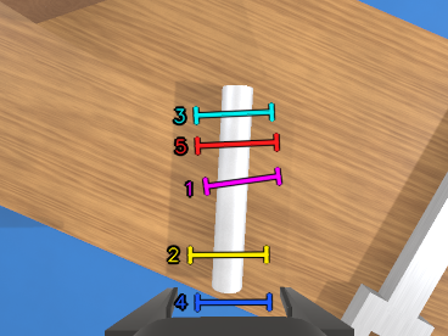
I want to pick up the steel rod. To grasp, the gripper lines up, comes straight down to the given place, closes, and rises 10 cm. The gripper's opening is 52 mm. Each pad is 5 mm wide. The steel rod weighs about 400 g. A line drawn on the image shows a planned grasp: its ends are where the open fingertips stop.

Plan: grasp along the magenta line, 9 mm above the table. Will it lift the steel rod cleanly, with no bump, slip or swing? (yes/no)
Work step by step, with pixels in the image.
Open fingertips: (206, 186) and (278, 176)
Way in: clear.
The fingers overlap it by 12 mm from their tips.
Width at the pads: 22 mm
Once gripped, the pads press on it about 10° from head-on.
Weight: about 400 g
Center of mass: (232, 187), 4 mm horizontally from the middle of where it's gripped
The pads can hold that.
Answer: yes
